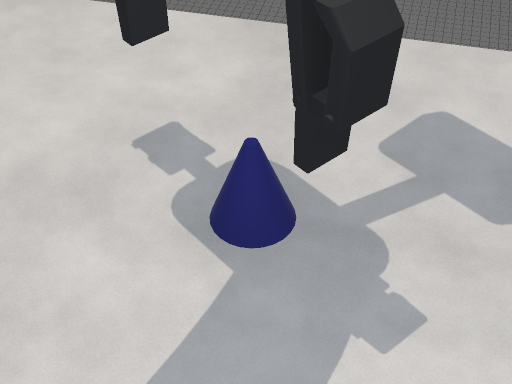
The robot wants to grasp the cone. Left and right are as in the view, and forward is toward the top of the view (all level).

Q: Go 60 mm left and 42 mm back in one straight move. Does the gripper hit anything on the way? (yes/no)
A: no
